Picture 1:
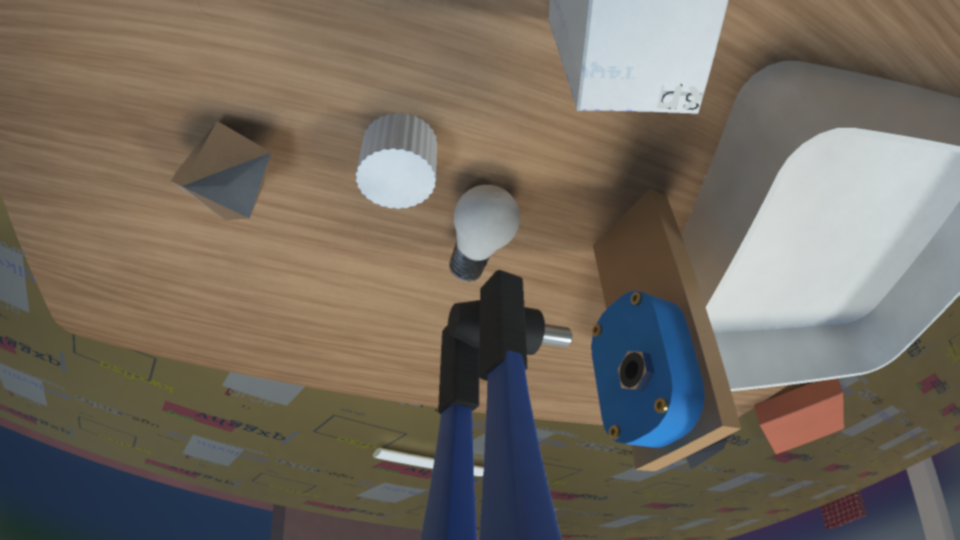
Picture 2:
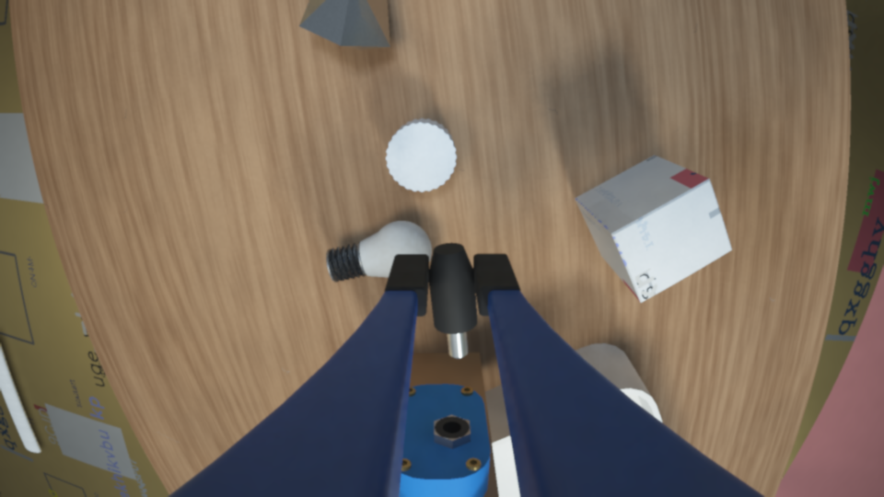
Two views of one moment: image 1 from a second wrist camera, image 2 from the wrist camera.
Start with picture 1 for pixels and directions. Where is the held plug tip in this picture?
(568, 337)
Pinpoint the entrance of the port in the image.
(631, 369)
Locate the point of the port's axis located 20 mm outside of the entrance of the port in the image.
(578, 357)
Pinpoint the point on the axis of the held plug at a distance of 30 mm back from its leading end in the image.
(465, 321)
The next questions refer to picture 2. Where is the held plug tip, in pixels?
(458, 354)
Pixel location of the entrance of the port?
(452, 427)
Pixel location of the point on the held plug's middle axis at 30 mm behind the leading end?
(449, 260)
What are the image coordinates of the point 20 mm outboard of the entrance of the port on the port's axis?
(452, 374)
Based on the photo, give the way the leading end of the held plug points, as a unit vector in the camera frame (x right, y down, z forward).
[0.09, 0.92, 0.38]
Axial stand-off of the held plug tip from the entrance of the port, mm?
24.2 mm
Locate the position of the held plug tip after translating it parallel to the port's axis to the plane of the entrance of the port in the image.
(458, 418)
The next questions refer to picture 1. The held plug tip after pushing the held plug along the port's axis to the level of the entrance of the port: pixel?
(633, 354)
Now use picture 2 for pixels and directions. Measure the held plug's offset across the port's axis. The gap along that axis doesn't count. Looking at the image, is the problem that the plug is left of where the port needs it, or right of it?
It's right of it.
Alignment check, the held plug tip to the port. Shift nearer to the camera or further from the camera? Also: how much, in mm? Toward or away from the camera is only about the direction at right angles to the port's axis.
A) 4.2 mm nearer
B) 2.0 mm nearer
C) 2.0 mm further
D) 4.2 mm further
A
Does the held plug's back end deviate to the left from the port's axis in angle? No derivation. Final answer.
yes
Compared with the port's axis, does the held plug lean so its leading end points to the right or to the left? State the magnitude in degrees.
right, 5 deg
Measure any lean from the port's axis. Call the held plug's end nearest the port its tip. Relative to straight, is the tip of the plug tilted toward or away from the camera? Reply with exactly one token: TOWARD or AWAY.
AWAY
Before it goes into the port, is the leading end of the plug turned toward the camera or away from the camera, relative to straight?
away
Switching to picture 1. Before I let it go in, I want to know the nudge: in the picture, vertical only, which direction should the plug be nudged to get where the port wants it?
Down
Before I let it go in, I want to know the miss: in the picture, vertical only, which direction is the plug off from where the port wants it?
Up
